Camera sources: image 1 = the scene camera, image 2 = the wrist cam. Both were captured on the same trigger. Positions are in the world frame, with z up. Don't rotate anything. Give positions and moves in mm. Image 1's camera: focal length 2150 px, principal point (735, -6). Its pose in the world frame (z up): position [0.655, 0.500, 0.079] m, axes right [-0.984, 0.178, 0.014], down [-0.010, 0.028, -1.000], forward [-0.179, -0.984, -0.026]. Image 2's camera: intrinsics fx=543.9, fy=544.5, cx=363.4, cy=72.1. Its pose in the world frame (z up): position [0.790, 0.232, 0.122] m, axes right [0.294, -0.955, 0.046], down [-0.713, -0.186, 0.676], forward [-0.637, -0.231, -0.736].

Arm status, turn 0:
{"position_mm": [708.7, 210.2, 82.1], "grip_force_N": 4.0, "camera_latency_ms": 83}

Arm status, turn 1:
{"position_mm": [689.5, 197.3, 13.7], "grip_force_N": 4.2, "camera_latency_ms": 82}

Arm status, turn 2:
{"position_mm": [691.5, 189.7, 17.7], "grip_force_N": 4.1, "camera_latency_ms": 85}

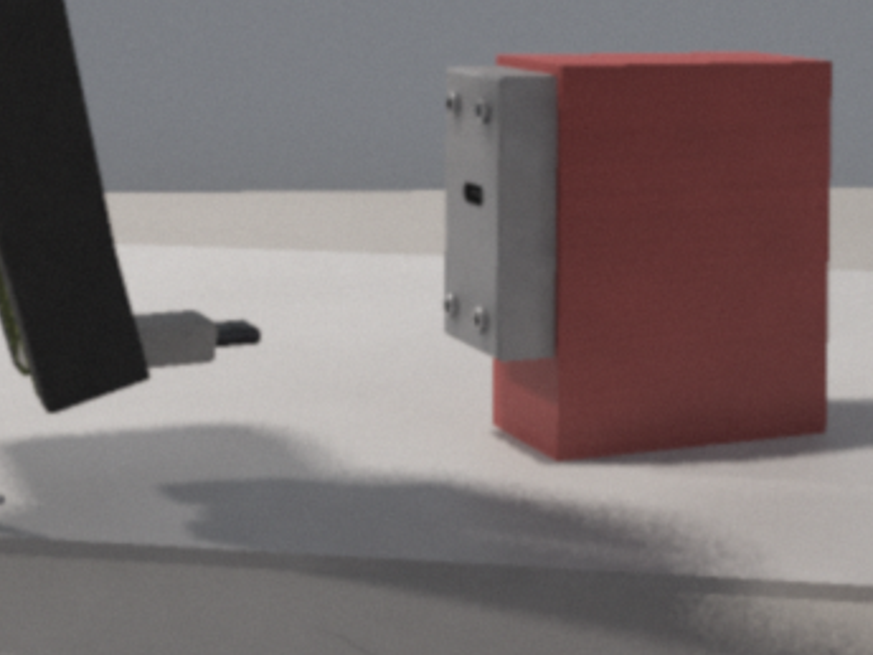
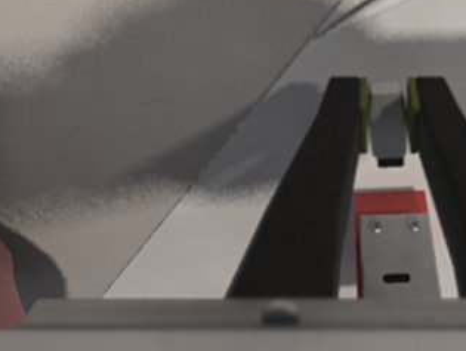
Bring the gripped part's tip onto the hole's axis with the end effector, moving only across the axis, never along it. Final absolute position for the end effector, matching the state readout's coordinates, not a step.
[691.9, 188.3, 36.2]
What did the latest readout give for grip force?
4.1 N
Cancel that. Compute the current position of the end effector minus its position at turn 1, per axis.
[2.0, -7.6, 4.0]
